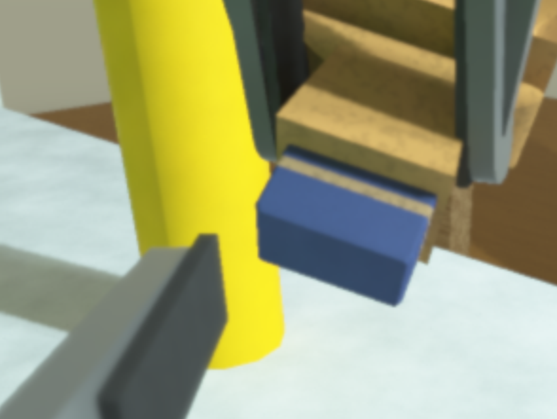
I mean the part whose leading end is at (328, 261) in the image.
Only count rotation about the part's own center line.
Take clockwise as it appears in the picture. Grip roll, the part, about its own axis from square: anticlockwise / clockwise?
Clockwise

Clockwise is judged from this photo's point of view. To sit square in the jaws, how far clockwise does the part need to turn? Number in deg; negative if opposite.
-19.8

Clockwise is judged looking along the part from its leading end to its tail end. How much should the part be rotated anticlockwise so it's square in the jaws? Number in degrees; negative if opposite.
19.8

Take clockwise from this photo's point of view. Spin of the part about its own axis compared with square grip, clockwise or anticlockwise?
Clockwise

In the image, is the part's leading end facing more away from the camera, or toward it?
Toward
